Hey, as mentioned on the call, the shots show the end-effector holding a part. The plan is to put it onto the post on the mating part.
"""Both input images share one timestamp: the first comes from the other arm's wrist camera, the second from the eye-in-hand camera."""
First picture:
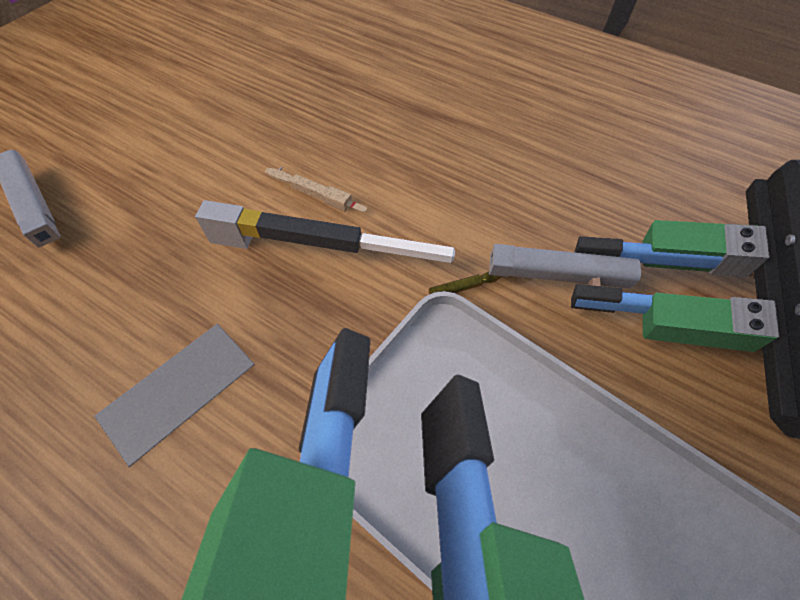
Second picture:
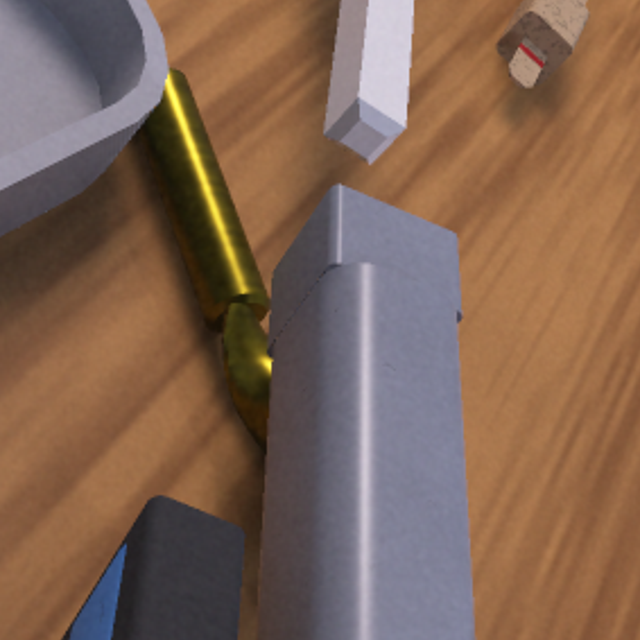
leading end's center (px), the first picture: (491, 259)
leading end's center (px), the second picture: (363, 254)
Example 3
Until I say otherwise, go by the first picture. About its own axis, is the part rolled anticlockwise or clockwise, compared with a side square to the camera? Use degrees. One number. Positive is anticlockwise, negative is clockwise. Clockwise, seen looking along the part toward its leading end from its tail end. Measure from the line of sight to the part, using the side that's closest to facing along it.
-28
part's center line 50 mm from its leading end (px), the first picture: (588, 269)
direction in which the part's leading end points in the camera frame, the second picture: [0.02, -0.73, 0.68]
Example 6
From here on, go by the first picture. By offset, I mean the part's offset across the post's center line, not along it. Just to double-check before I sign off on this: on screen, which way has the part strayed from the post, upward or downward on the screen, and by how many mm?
Upward, 1.1 mm
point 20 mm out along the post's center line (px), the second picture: (350, 271)
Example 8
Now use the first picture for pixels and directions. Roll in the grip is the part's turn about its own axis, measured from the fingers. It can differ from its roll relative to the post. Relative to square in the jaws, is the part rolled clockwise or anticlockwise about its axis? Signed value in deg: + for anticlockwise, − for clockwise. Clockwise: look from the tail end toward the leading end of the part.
1
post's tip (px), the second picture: (363, 139)
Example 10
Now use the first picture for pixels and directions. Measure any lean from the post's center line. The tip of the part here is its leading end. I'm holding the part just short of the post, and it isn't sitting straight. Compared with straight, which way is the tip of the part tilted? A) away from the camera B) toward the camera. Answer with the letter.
B
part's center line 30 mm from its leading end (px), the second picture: (362, 522)
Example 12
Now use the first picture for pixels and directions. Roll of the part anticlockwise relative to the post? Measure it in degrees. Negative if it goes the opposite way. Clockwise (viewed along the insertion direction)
8
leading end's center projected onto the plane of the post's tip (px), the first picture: (454, 253)
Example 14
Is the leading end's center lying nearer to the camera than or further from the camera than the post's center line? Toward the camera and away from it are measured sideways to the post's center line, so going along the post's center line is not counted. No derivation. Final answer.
nearer
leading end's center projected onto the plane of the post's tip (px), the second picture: (375, 127)
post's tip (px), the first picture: (454, 255)
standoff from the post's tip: 19.3 mm
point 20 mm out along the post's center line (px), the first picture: (492, 261)
